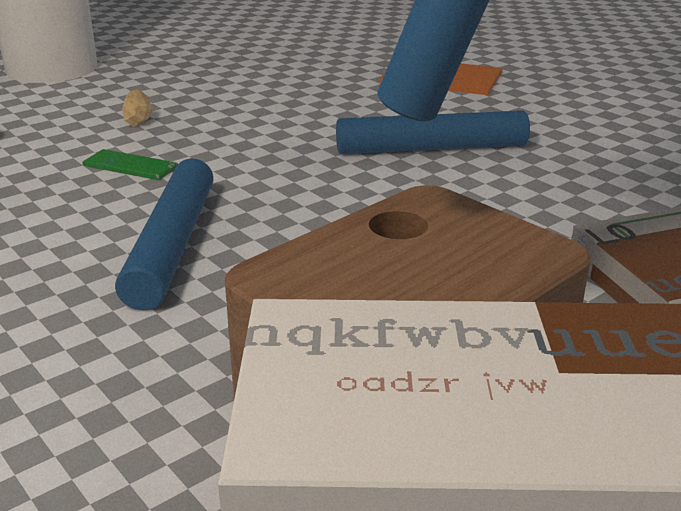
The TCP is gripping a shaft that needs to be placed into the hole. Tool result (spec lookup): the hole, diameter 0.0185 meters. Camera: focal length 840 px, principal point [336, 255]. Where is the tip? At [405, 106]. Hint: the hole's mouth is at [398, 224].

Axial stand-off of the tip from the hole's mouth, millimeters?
39.9 mm

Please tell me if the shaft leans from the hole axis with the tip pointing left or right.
left

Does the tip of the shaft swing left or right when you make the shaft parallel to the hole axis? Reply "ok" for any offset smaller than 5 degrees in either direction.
right

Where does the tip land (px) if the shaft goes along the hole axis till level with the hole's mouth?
[400, 230]

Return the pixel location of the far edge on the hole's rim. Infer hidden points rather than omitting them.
[398, 211]

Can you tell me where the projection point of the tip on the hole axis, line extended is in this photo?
[403, 102]

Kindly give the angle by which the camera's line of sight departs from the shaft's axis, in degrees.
71

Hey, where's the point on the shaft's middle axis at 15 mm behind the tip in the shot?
[426, 58]

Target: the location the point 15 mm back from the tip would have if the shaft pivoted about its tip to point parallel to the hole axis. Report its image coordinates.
[408, 54]

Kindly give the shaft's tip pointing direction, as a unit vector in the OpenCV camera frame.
[-0.34, 0.79, 0.50]

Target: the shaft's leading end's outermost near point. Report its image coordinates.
[405, 117]

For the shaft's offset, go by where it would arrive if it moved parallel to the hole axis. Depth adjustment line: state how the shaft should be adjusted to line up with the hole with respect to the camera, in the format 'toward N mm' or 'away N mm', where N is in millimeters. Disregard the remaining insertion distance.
away 3.4 mm

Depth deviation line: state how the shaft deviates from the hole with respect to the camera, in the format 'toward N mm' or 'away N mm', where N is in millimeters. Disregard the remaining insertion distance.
toward 3.4 mm
